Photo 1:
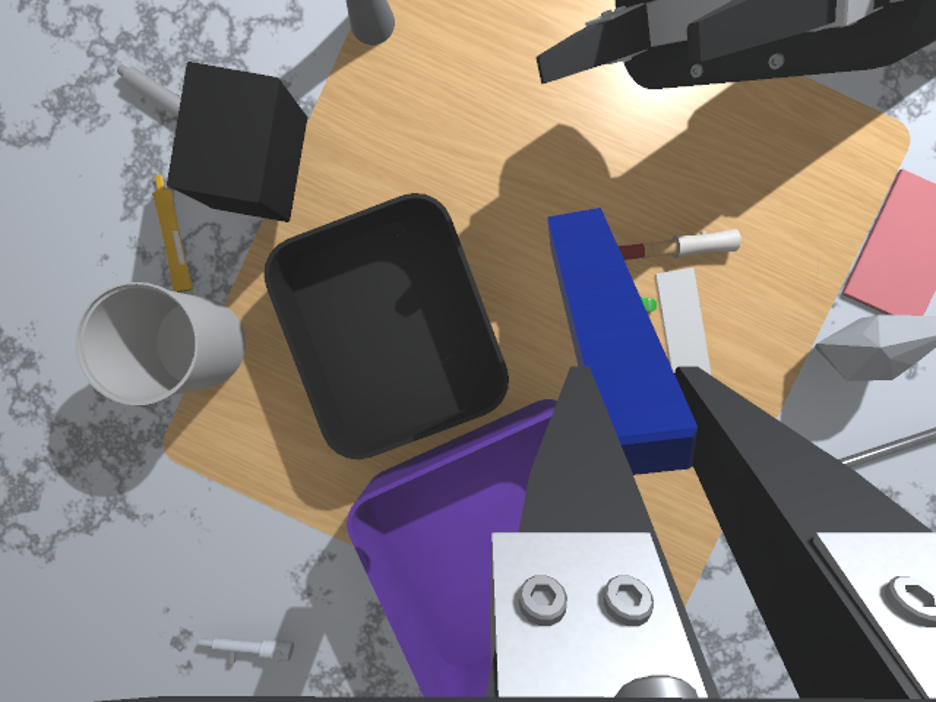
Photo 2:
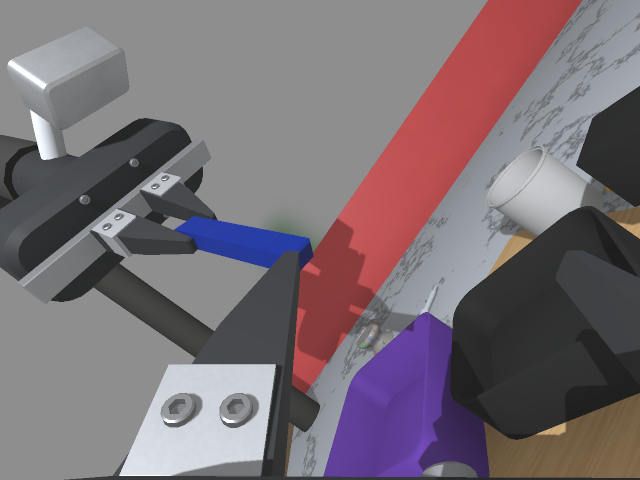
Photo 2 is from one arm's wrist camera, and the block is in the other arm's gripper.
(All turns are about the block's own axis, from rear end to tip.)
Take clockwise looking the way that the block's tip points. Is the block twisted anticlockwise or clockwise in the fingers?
Anticlockwise
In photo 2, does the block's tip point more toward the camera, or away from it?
Toward
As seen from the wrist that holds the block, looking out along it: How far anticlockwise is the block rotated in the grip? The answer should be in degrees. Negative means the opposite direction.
+11
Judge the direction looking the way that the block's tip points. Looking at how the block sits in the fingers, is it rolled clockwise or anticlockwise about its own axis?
Anticlockwise
